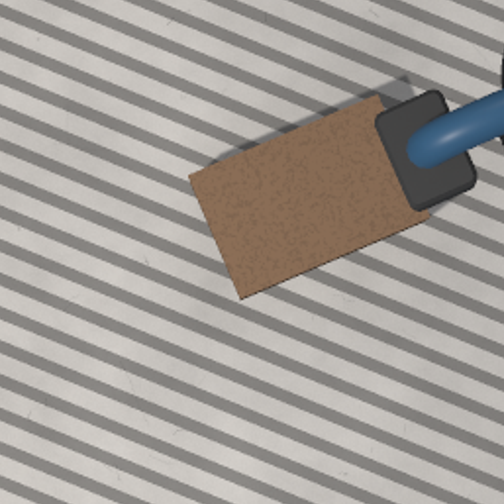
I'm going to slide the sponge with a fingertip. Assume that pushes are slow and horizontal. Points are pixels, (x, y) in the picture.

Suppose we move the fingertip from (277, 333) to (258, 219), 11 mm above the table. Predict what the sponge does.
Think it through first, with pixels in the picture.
In the picture, it goes mostly up.
The center of mass is at (307, 199).
The push's line passes left of the center of mass.
Pushing up, left of the center of mass, turns it clockwise.
Answer: It slides, and turns clockwise by about 30° (seen from above).
